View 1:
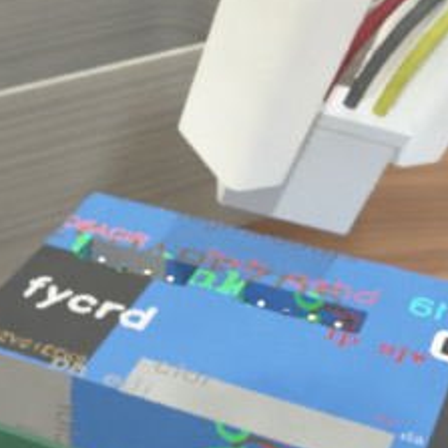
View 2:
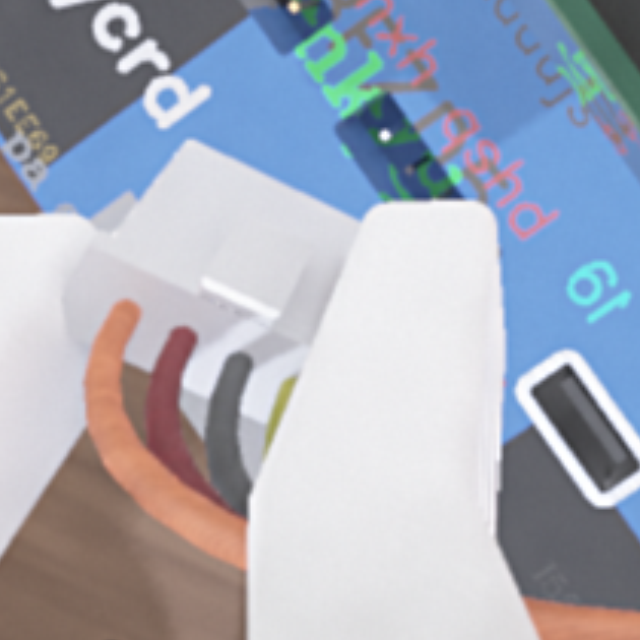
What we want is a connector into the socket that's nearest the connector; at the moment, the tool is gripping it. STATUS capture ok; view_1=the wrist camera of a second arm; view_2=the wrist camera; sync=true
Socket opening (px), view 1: (300, 306)
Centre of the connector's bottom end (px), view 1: (281, 206)
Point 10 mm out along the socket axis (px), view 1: (310, 251)
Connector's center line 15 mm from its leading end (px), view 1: (323, 122)
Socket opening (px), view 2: (417, 190)
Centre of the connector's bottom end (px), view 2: (281, 221)
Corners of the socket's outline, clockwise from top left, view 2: (330, 127), (385, 86), (505, 254), (448, 294)
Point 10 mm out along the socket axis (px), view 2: (384, 215)
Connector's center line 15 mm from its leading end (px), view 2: (226, 322)
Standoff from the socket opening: 18.6 mm
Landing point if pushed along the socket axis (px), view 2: (358, 174)
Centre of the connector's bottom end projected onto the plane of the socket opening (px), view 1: (264, 310)
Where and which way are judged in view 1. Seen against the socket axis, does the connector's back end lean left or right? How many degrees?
Right, 15°
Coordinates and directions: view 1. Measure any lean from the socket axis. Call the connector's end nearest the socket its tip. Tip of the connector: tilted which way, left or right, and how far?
15° to the left
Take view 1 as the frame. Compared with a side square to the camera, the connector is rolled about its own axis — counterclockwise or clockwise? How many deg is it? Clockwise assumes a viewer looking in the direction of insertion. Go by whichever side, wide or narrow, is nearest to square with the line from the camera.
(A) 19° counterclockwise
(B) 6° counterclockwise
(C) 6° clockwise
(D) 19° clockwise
A
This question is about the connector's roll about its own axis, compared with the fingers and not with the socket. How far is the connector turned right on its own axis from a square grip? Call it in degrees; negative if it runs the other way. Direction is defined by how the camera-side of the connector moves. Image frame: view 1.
-32
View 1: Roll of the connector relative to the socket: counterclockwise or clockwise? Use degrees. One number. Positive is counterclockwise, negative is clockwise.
+23
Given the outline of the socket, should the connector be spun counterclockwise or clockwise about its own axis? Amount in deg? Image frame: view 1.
Clockwise, 23°
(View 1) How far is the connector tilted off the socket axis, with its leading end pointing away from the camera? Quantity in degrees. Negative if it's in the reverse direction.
+6
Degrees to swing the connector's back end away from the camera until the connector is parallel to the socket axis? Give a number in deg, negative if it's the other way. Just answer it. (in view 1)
+6
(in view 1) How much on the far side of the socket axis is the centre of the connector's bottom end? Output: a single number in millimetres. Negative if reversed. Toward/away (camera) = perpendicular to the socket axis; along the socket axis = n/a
-2.9
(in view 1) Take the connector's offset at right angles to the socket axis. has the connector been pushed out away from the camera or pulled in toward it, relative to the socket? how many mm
pulled in toward the camera, 2.9 mm
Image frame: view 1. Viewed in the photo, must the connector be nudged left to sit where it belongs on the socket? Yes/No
No
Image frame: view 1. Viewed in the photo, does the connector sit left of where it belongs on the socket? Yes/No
Yes
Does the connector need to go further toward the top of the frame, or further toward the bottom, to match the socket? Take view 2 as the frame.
Further toward the bottom
